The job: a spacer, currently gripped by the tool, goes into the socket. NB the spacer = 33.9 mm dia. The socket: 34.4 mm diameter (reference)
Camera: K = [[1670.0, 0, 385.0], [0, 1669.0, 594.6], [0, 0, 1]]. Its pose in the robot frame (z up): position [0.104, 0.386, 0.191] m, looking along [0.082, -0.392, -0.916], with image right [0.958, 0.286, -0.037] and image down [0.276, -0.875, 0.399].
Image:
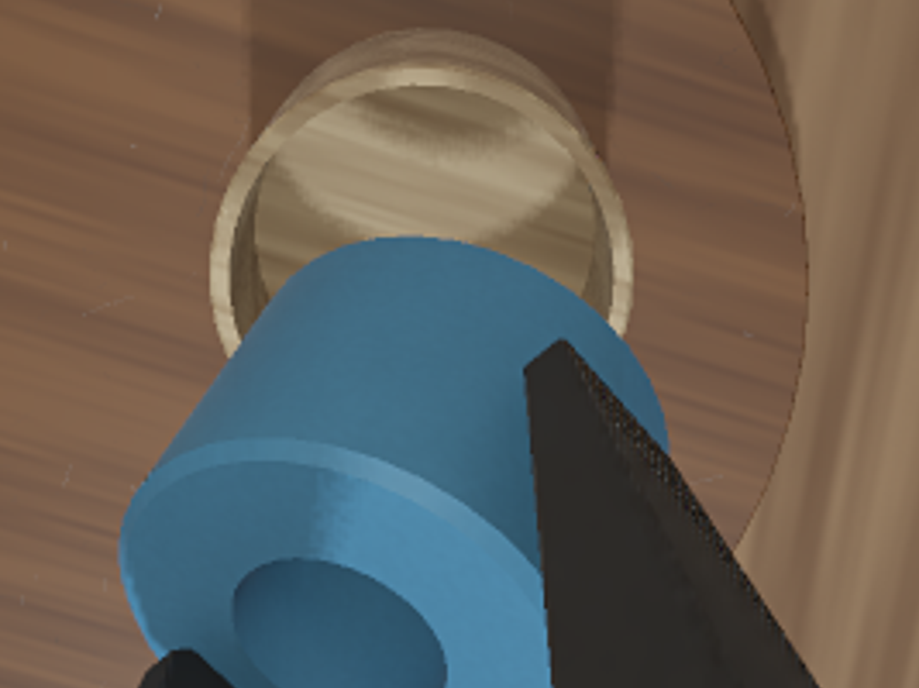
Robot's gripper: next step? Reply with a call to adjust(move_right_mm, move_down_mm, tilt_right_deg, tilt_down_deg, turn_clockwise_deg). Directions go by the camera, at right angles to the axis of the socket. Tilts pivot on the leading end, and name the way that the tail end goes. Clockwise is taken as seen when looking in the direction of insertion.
adjust(-3.0, -5.4, 19, -21, 0)
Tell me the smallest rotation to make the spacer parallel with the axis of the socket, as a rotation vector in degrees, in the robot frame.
[-26, 12, 0]
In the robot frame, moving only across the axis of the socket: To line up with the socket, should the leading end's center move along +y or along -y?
+y
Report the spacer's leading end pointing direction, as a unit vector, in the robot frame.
[0.20, 0.44, -0.88]
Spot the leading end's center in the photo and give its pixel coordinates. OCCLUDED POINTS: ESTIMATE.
[453, 426]
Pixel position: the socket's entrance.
[420, 284]
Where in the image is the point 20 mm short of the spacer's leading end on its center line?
[359, 603]
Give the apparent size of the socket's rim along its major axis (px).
385 px
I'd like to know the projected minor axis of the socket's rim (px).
379 px
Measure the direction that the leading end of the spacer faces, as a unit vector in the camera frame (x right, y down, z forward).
[0.35, -0.68, 0.65]
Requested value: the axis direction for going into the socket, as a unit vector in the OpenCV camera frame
[0.04, -0.40, 0.92]
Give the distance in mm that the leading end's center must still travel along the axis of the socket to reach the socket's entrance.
Hard to tell from nearly end-on: roughly 12 to 28 mm. A look from the side would help.
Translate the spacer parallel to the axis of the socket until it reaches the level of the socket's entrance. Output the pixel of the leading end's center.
[453, 344]
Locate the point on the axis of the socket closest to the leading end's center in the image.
[414, 357]
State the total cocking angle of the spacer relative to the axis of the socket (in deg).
29 degrees
